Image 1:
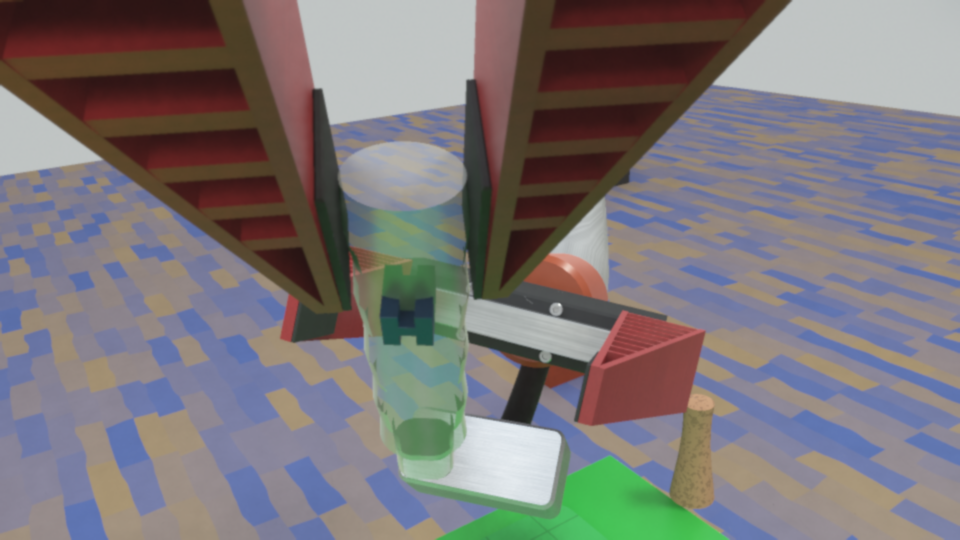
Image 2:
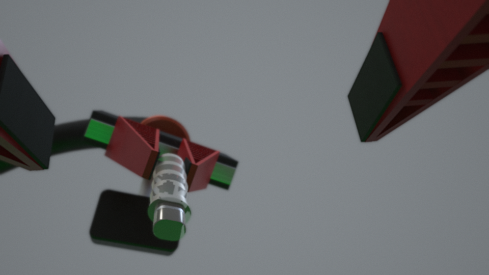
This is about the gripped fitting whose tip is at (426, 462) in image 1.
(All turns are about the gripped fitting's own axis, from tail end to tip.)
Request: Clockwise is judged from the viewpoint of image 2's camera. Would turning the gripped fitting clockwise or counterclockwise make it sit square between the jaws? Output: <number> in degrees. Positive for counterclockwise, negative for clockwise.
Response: -7
